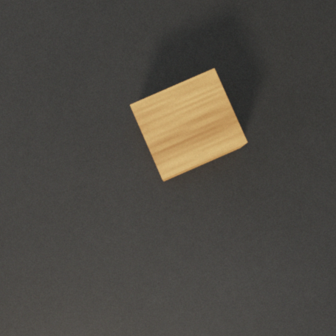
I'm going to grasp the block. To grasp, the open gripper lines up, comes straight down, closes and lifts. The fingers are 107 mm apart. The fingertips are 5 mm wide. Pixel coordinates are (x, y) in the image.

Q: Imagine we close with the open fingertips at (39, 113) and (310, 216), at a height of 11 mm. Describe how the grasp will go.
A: It slips out as the fingers close.
